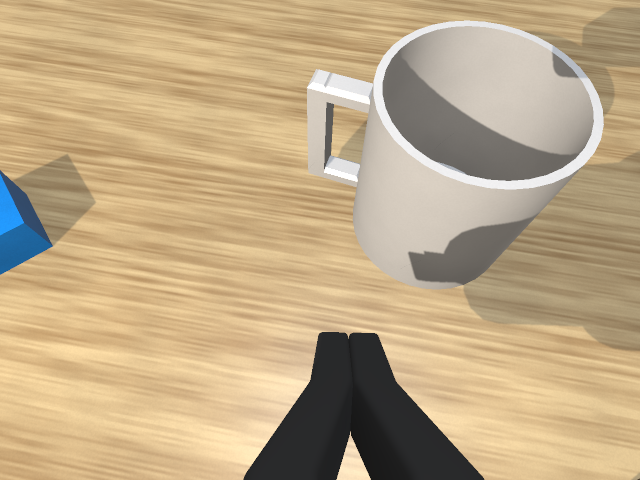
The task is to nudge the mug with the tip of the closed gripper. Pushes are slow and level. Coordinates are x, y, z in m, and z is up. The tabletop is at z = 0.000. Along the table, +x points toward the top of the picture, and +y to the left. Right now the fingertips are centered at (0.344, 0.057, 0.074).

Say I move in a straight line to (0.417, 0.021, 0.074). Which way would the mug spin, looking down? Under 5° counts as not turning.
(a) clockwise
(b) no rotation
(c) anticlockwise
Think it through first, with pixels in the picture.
The push goes from (347, 360) to (431, 172).
In the picture, it goes mostly up.
The center of mass is at (434, 175). Projected to the push's height, it's at (454, 127).
The push's line passes through the center of mass.
Pushing up, through the center of mass, slides it with almost no turn.
Answer: b

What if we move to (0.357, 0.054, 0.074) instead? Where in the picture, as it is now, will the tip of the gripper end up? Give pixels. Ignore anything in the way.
(354, 320)

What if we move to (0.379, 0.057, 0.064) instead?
(342, 270)
